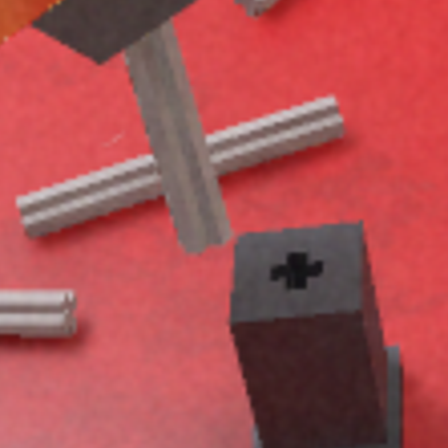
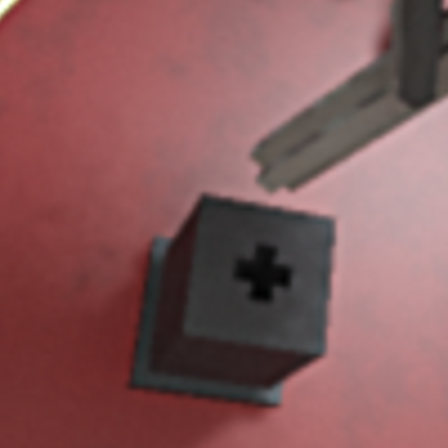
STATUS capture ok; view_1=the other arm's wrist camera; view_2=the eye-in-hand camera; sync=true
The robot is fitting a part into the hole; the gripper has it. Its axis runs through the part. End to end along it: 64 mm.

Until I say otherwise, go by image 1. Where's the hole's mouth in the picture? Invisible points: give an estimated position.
(296, 270)
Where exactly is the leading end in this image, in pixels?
(206, 242)
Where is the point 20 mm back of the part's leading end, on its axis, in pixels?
(170, 117)
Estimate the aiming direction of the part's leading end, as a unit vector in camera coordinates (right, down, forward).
[0.20, 0.85, 0.48]
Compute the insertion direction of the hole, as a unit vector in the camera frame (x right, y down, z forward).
[0.09, 0.68, 0.72]
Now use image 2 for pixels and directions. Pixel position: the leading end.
(273, 167)
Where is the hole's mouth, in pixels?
(263, 273)
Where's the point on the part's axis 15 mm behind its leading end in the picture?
(338, 125)
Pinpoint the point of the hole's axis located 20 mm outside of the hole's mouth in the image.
(304, 232)
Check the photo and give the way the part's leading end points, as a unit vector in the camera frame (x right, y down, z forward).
[-0.58, 0.41, 0.70]
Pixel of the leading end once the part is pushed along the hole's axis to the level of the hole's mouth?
(256, 190)
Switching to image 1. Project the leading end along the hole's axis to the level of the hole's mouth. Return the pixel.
(219, 289)
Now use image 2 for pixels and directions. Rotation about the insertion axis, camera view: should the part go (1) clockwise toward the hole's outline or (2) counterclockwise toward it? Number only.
2
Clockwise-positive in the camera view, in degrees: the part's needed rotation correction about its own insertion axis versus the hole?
-24°
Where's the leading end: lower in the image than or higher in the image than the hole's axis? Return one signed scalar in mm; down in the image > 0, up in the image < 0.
-12
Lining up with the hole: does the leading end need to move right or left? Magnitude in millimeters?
1 mm right
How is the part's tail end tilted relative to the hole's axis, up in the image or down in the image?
Up
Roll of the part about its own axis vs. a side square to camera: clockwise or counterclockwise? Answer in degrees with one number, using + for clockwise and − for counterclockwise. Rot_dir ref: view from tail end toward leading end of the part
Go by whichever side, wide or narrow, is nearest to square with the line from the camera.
-21
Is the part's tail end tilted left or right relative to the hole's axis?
Right
